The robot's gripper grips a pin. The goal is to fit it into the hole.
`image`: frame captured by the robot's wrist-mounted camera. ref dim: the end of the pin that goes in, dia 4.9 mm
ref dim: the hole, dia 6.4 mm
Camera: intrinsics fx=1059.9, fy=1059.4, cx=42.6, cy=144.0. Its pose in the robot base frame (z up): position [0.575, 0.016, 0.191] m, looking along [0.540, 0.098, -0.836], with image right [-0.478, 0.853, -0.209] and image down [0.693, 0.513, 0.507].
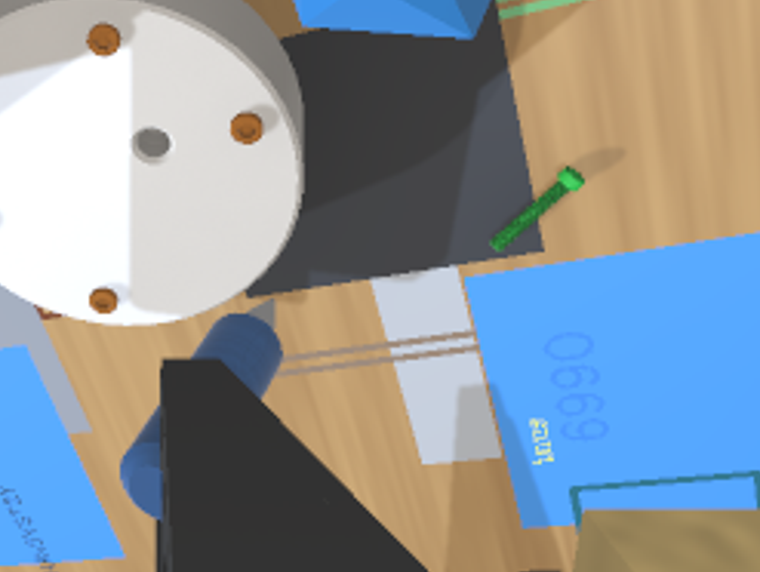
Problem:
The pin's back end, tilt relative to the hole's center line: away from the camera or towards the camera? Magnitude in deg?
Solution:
towards, 9°
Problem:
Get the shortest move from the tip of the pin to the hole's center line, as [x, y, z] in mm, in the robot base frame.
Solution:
[4.1, -25.0, 0.0]
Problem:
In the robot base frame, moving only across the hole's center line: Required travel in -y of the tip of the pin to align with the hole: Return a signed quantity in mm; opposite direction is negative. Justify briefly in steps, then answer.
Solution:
Move right ≈ -24.0 mm, along [-0.46, 0.89, 0.00]
Move away from the camera ≈ -7.9 mm, along [0.89, 0.46, 0.00]
y: -24.0 × 0.89 + -7.9 × 0.46 = -25.0 mm
So: 25.0
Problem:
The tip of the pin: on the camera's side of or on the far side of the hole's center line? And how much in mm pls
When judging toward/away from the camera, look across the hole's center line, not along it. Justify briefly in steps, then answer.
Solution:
Tip at [273, 300], hole at [152, 145]
Gap along the axis ≈ 30.0 mm
Pushed straight in, it lands at [277, 199]
Its miss has a component of 35.9 px away from the camera
Scale that way ≈ 4.54 px/mm
Offset = 35.9 / 4.54 = 7.9 mm
So: far side, 7.9 mm
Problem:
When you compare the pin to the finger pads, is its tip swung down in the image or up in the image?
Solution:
up
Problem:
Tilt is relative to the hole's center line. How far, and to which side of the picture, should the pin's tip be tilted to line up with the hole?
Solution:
15° to the left
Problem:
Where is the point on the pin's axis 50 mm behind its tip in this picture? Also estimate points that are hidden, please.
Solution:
[164, 480]
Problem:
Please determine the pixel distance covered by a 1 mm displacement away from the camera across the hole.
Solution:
4.6
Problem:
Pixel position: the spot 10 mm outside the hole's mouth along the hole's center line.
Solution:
[146, 174]
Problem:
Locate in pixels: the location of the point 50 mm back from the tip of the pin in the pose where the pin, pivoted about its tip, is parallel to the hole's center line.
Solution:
[261, 555]
